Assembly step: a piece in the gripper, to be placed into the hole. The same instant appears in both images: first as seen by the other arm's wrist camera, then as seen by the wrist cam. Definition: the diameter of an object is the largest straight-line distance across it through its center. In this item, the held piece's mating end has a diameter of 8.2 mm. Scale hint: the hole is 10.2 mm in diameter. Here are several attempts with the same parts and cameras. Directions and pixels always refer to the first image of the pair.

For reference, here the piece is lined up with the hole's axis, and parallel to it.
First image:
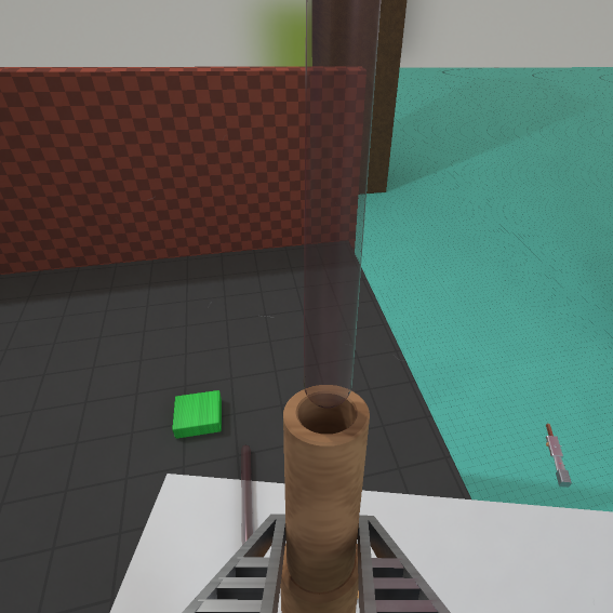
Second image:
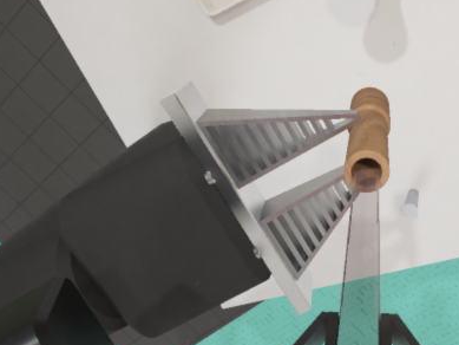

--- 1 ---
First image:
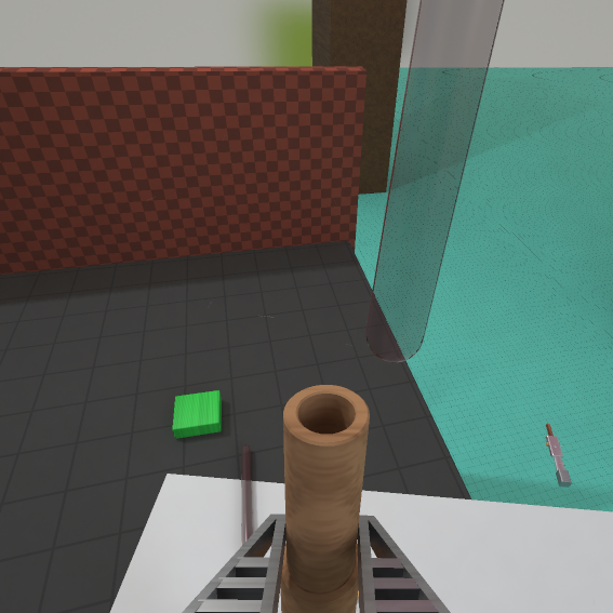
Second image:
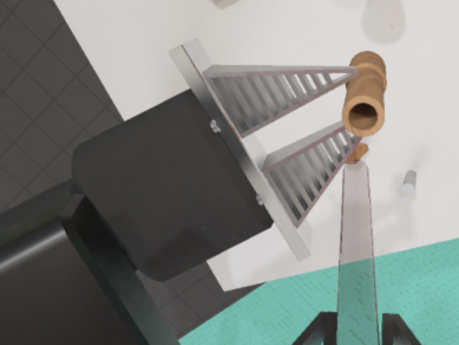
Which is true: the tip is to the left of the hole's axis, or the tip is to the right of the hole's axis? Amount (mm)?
Right, 9 mm
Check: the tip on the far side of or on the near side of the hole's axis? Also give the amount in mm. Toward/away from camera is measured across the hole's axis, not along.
Near side, 6 mm
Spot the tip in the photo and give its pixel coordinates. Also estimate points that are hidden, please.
[390, 356]

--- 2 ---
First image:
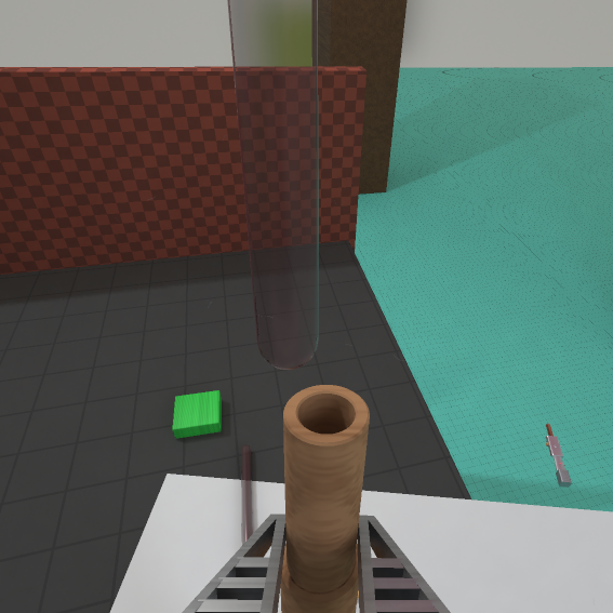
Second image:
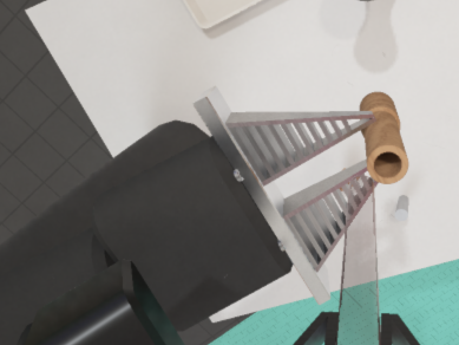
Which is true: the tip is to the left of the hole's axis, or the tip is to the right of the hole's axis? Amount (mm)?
Left, 6 mm
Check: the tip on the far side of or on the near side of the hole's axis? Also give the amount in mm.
Near side, 8 mm
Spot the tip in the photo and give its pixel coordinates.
[288, 362]

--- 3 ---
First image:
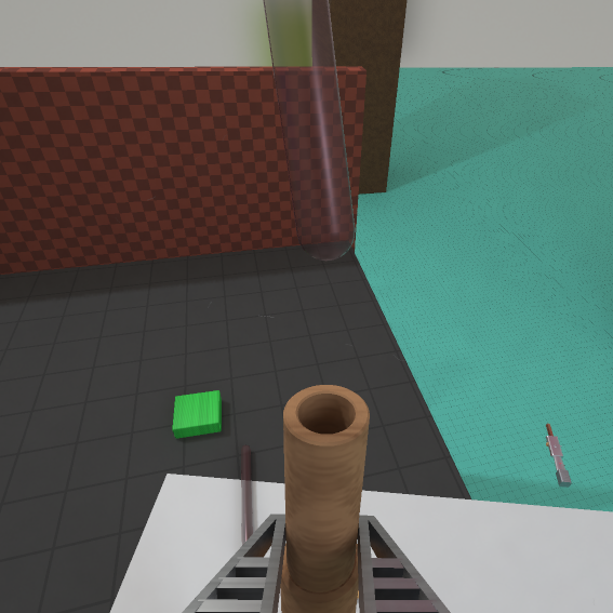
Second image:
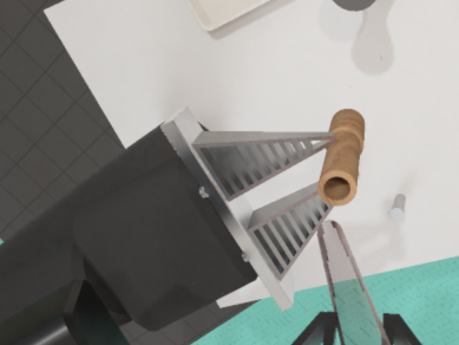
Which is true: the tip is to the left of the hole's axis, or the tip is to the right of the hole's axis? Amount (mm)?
0 mm
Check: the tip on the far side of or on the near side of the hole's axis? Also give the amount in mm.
0 mm
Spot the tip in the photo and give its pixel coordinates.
[329, 259]

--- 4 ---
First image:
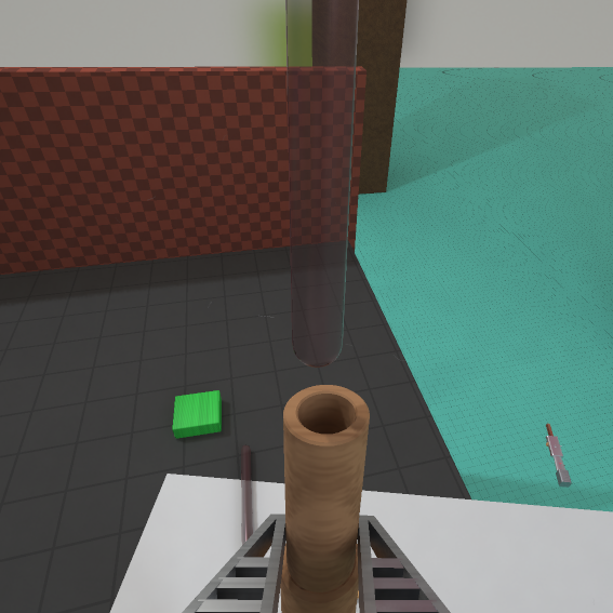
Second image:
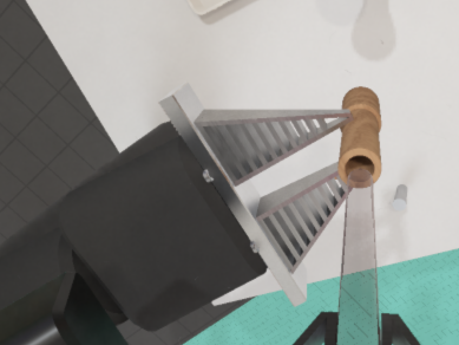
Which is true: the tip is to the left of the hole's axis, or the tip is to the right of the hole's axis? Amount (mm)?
Left, 2 mm
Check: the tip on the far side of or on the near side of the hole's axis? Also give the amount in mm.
Far side, 1 mm
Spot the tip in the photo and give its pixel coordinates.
[317, 362]

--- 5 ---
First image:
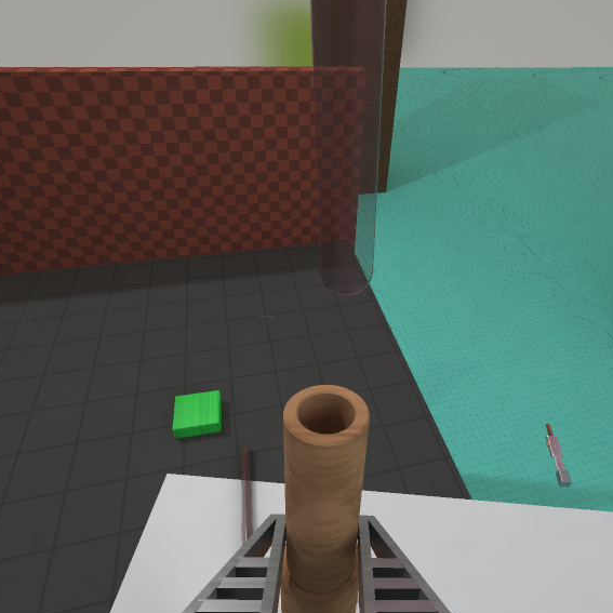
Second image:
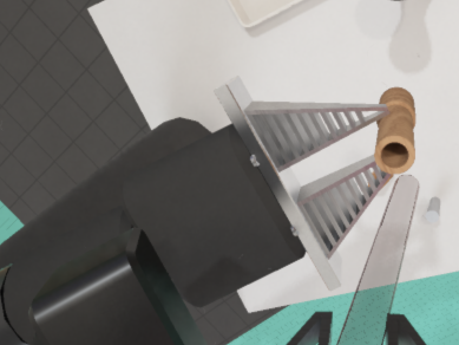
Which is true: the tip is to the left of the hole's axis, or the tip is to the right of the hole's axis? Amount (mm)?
Right, 2 mm
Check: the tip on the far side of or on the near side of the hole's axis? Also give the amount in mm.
Far side, 4 mm
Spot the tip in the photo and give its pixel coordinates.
[346, 290]
